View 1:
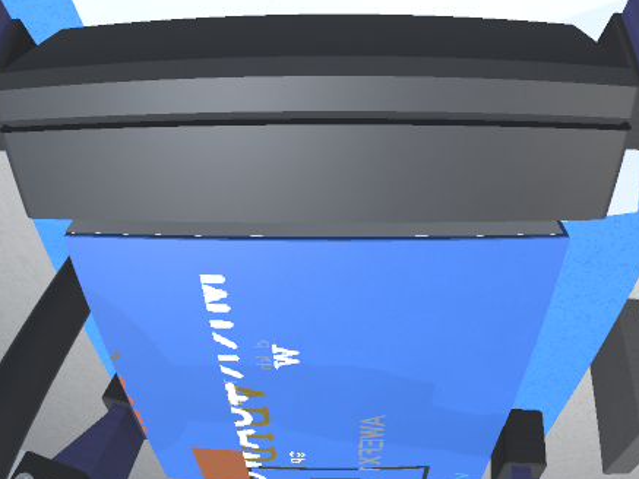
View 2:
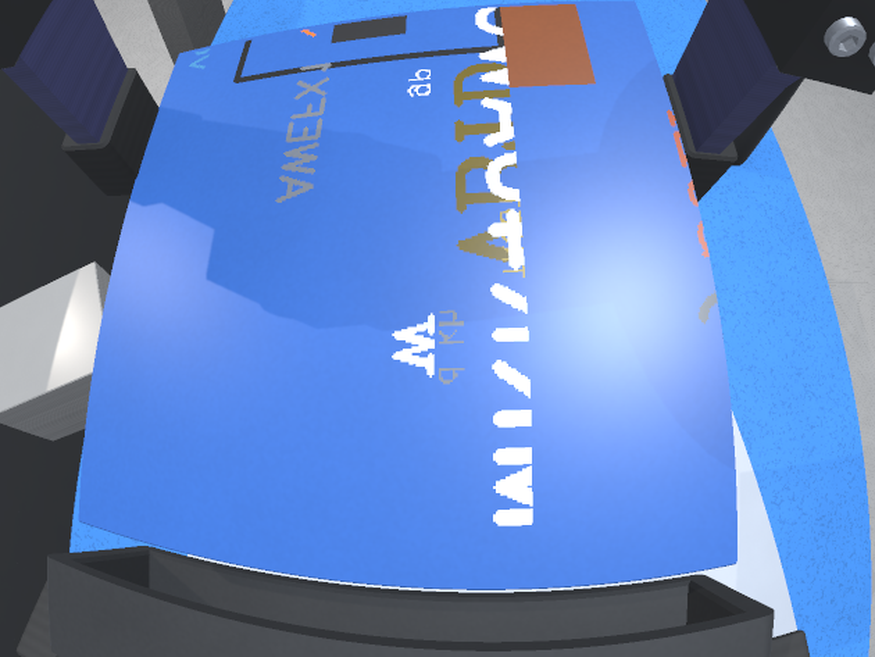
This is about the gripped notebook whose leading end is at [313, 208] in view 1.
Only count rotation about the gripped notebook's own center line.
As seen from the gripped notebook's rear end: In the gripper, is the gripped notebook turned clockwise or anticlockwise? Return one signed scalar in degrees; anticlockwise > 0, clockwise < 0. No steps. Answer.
-10

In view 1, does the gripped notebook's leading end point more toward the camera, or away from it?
toward
